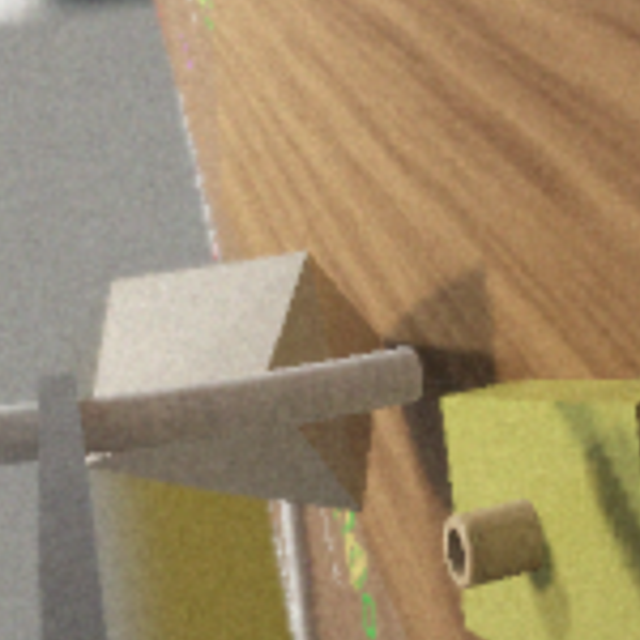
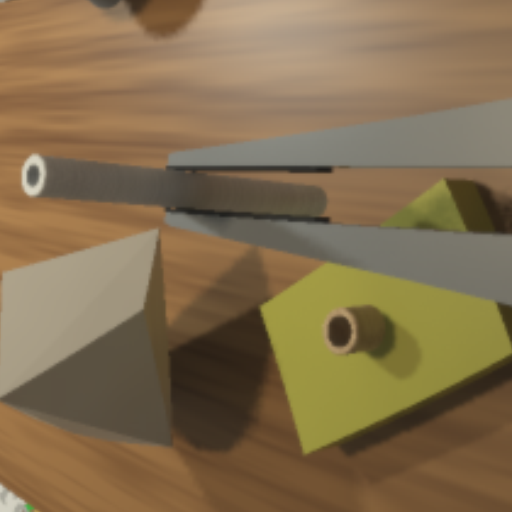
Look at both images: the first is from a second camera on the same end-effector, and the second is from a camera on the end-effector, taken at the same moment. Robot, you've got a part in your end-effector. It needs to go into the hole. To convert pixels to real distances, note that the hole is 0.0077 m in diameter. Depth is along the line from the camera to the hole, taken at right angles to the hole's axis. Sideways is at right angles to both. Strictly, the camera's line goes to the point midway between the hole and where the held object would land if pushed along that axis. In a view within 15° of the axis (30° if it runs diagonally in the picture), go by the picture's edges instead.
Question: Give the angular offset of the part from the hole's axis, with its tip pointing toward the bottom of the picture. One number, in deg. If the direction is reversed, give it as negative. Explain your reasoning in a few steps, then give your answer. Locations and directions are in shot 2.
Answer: Tip at (315, 201)
50 mm back along its center line: (168, 188)
If it were straight, that would be at (157, 197)
The difference has a component of 7.1 px toward the top of the picture
At about 5.03 px/mm, that's 7.1 / 5.03 = 1.4 mm
Its tail end leans asin(1.4 / 50) = 2° that way, so its tip points toward the bottom of the picture
Final answer: 2

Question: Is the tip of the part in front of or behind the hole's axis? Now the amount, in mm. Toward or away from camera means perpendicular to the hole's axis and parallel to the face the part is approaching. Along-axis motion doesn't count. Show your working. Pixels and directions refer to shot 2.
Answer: Shot 2: tip at (315, 201), hole at (339, 331)
Shot 1: tip at (411, 374), hole at (456, 552)
Let g be the gap along the axis, d the offset away from shot 2's camera, and s the offset downward in shot 2
s ≈ -30.7 mm
In shot 2 it looks 2.6 mm out along the axis: 0.62 g + 0.78 d + 0.09 s = 2.6
In shot 1 it looks 1.2 mm out along the axis: 0.95 g + 0.25 d + 0.2 s = 1.2
Solving: g = 7.5 mm, d = 0.9 mm
Final answer: behind, 0.9 mm

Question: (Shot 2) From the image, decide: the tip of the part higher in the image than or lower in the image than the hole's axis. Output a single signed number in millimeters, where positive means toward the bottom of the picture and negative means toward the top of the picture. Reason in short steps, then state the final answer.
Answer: Tip at (315, 201), hole at (339, 331)
Gap along the axis ≈ 7.4 mm
Pushed straight in, it lands at (333, 202)
Its miss has a component of 129.7 px toward the top of the picture
Scale that way ≈ 4.23 px/mm
Offset = 129.7 / 4.23 = 30.7 mm
Final answer: -30.7

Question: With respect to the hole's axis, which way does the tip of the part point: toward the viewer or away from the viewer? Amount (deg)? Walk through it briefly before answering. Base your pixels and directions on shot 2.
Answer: If it were straight, the part would be seen about 40° from end-on
It's seen about 36° from end-on
Its tail end leans 40 - 36 = 4° toward the viewer, so its tip points away from the viewer
Final answer: away, 4°
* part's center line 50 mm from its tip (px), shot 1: (30, 432)
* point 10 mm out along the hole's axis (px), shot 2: (313, 334)
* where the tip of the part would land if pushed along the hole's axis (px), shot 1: (462, 363)

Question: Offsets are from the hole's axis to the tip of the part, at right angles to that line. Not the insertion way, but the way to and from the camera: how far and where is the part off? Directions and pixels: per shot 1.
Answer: 16.2 mm too close to the camera
